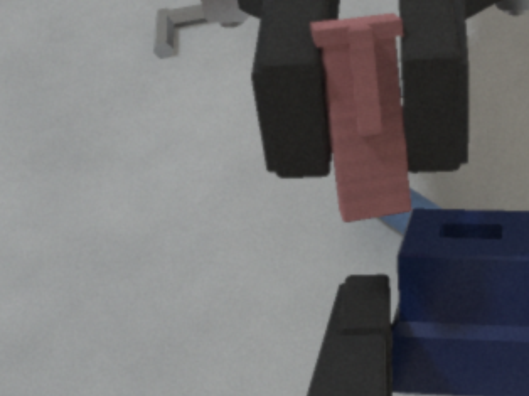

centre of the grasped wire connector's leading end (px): (375, 211)
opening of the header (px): (471, 230)
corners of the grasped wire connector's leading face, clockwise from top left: (338, 210), (405, 199), (412, 212), (343, 224)
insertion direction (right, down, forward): [0.04, 0.96, 0.29]
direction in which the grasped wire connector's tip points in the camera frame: [0.08, 0.96, 0.28]
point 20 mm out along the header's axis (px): (468, 105)
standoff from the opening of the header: 11.0 mm
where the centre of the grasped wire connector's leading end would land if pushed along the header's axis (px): (379, 285)
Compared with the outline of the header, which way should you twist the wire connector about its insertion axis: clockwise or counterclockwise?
Twist it clockwise.
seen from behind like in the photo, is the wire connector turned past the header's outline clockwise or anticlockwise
anticlockwise
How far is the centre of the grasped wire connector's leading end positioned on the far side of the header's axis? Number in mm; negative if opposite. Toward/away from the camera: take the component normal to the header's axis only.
-15.4
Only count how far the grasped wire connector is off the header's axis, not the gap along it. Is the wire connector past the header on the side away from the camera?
No
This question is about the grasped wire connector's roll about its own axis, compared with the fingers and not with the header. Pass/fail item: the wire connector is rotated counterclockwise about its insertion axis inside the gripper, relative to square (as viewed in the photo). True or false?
True
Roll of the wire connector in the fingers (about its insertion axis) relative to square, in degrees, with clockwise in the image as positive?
-11.8°
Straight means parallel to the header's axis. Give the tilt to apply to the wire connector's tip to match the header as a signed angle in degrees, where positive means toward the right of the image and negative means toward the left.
-2.4°
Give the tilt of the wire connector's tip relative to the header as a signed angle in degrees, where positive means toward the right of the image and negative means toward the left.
+2.4°
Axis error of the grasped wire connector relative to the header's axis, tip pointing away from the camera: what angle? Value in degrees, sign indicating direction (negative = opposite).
-0.3
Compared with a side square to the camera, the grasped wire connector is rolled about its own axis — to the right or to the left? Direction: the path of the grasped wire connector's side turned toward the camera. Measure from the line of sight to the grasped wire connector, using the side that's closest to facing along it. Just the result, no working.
right
